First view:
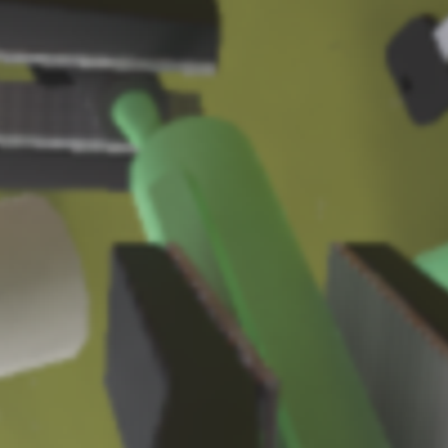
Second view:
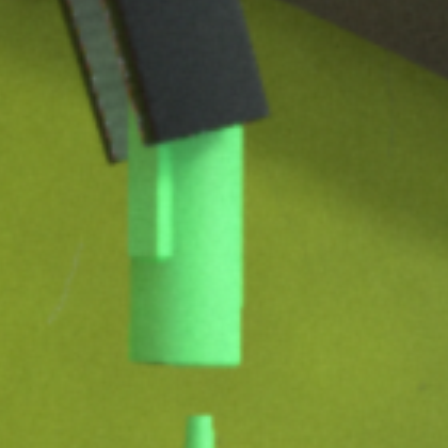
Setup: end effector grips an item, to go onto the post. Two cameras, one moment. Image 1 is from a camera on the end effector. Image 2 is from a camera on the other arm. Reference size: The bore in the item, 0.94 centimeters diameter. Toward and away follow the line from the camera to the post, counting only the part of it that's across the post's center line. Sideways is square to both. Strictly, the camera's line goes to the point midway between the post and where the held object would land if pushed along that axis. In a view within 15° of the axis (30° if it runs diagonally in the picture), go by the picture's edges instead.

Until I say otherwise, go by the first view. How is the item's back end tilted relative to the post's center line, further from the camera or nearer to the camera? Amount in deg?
nearer, 2.7°
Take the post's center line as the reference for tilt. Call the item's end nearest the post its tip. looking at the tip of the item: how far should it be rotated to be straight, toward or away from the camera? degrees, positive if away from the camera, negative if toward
-2.7°
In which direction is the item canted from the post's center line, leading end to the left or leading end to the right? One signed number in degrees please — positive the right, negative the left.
4.1
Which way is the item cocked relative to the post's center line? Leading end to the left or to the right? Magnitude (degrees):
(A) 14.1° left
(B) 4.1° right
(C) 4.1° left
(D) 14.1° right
B
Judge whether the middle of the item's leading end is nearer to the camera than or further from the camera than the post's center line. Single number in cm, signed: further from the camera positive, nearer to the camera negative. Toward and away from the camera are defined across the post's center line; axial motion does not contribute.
-0.01
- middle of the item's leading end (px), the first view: (194, 171)
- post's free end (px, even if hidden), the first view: (158, 154)
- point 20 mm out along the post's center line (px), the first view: (222, 273)
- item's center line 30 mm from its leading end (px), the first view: (272, 370)
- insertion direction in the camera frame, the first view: [-0.09, -0.56, 0.82]
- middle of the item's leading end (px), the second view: (183, 363)
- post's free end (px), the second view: (199, 416)
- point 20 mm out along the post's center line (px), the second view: (198, 221)
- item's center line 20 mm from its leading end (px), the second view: (185, 170)
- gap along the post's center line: 0.54 cm
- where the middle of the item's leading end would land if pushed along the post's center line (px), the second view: (183, 415)
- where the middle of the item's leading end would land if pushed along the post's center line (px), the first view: (177, 142)
